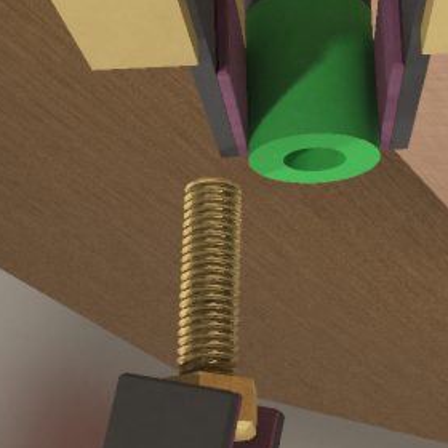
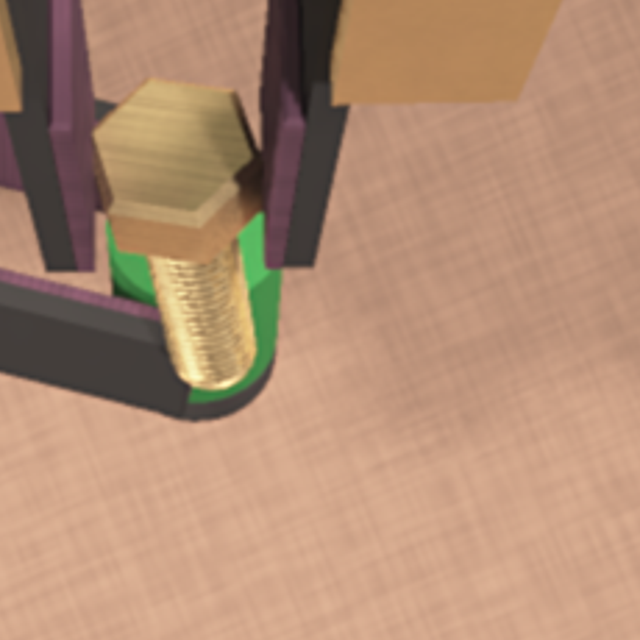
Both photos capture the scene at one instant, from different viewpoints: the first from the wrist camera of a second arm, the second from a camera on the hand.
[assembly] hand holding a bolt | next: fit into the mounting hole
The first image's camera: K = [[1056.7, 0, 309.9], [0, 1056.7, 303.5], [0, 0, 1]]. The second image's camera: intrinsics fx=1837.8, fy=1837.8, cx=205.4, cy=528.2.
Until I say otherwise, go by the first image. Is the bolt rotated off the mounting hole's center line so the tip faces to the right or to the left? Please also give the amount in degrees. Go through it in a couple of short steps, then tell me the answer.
Tip at (213, 188)
30 mm back along its center line: (207, 356)
If it were straight, that would be at (217, 360)
The difference has a component of 8.4 px to the left
At about 6.13 px/mm, that's 8.4 / 6.13 = 1.4 mm
Its rear end leans asin(1.4 / 30) = 3° that way, so its tip points to the right
=> right, 3°
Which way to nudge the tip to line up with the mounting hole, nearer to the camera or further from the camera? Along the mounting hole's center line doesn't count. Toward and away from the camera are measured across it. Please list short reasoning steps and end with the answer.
The first image: tip at (213, 188), mounting hole at (314, 159)
The second image: tip at (213, 353), mounting hole at (196, 226)
Let g be the gap along the axis, d the offset away from the first image's camera, and s the offset to the right in the first image
s ≈ -17.2 mm
In the first image it looks 4.2 mm out along the axis: 0.93 g + 0.37 d + 0.02 s = 4.2
In the second image it looks 2.0 mm across the axis (right is positive): 0.96 d + 0.29 s = 2.0
Solving: g = 2.0 mm, d = 7.3 mm
=> nearer
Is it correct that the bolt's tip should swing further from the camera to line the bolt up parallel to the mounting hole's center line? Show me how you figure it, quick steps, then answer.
If it were straight, the bolt would be seen about 70° from end-on
It's seen about 65° from end-on
Its rear end leans 70 - 65 = 5° nearer to the camera, so its tip points further from the camera
=> no
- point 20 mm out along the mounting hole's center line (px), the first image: (319, 275)
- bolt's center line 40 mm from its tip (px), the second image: (175, 161)
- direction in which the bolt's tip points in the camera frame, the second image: [0.10, 0.37, 0.92]
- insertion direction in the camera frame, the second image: [0.00, 0.39, 0.92]
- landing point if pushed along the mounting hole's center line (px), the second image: (213, 361)
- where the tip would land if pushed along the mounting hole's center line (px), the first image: (213, 178)
